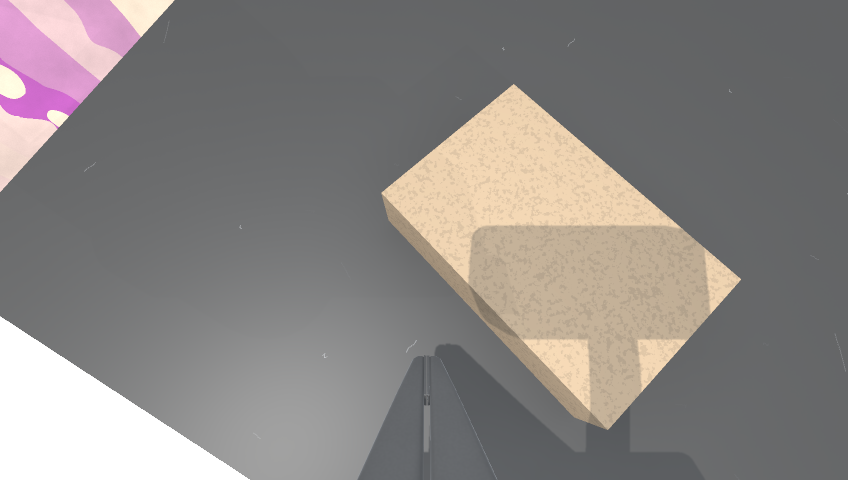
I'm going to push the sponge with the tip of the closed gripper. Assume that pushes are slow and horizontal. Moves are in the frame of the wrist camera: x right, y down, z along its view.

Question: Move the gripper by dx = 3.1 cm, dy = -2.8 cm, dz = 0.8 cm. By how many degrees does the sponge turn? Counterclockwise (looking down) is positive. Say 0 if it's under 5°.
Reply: 0
